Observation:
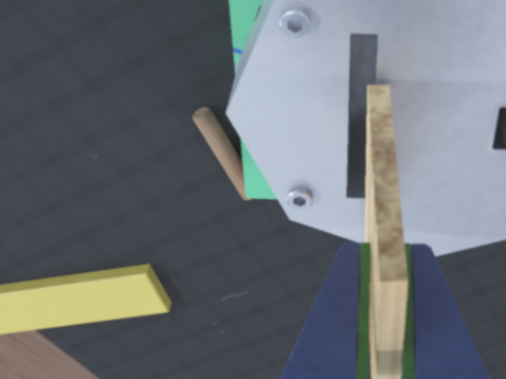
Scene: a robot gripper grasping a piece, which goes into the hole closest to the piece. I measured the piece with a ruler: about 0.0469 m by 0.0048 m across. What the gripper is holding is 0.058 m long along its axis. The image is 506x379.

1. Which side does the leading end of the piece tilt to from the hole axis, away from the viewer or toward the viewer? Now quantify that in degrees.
0°
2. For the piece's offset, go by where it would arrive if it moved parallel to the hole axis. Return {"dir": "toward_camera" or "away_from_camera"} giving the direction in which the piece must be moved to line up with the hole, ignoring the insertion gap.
{"dir": "toward_camera"}
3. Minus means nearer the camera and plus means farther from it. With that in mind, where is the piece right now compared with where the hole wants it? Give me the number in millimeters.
+11.0 mm
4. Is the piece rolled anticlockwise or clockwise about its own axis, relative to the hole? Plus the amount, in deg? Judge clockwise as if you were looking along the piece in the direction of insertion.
anticlockwise, 1°
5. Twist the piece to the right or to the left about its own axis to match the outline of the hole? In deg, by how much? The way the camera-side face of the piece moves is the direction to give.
right, 1°
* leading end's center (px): (376, 165)
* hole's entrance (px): (360, 122)
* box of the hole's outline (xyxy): [346, 33, 378, 198]
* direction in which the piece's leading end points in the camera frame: [-0.05, -0.65, 0.76]
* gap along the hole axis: 2.1 mm
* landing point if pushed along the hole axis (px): (376, 159)
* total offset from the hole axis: 11.7 mm
